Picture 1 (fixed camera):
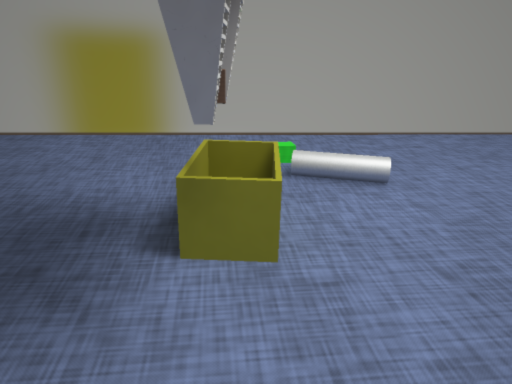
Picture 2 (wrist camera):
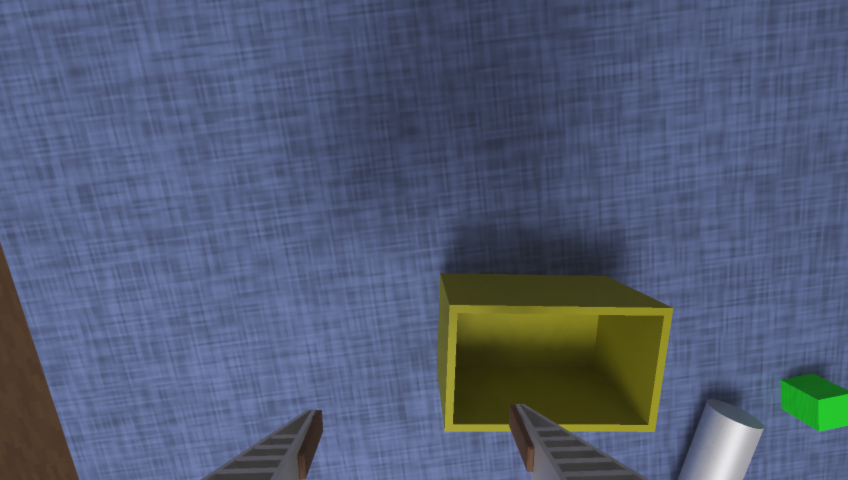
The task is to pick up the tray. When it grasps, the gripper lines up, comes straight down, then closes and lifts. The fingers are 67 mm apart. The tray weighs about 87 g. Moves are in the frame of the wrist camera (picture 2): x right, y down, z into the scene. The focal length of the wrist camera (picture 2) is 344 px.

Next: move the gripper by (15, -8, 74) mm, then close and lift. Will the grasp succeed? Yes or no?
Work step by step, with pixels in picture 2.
Open fingertips: (386, 338) and (502, 336)
Their height above the table: 29 mm
Way in: clear.
The fingers overlap it by 30 mm from their tips.
Width at the pads: 3 mm
Once gripped, the pads press on it head-on.
Weight: about 87 g
Center of mass: (532, 339), 53 mm horizontally from the middle of where it's gripped
The pads can hold that.
Answer: Yes
